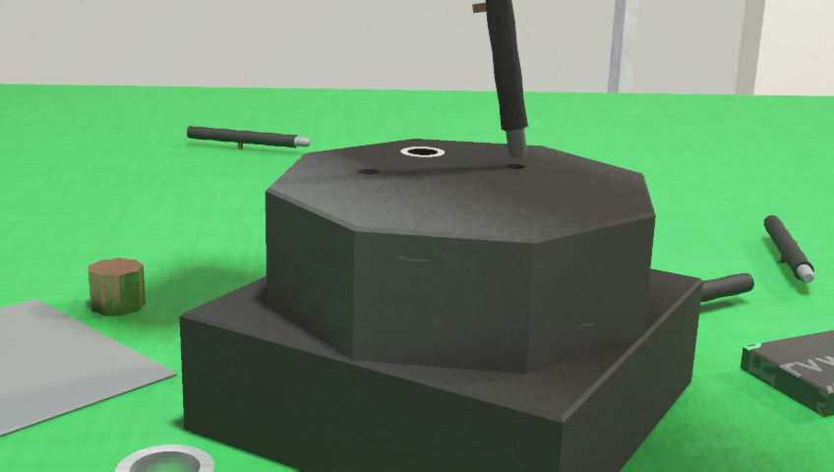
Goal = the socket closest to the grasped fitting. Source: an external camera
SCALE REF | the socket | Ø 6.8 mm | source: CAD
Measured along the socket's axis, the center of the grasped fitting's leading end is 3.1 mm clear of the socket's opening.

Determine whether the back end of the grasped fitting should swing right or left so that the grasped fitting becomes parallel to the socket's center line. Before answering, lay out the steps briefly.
Lower end at (518, 156)
30 mm back along its center line: (506, 61)
If it were straight, that would be at (524, 60)
The difference has a component of 17.9 px left
At about 3.29 px/mm, that's 17.9 / 3.29 = 5.4 mm
Its back end leans asin(5.4 / 30) = 10° that way, so its lower end points right
Answer: right

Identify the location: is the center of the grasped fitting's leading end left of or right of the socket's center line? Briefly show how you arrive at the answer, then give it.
Lower end at (518, 156), socket at (514, 166)
Gap along the axis ≈ 3.1 mm
Pushed straight in, it lands at (517, 166)
Its miss has a component of 3.3 px right
Scale that way ≈ 3.2 px/mm
Offset = 3.3 / 3.2 = 1.0 mm
Answer: right
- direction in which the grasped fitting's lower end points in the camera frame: [0.15, 0.95, 0.28]
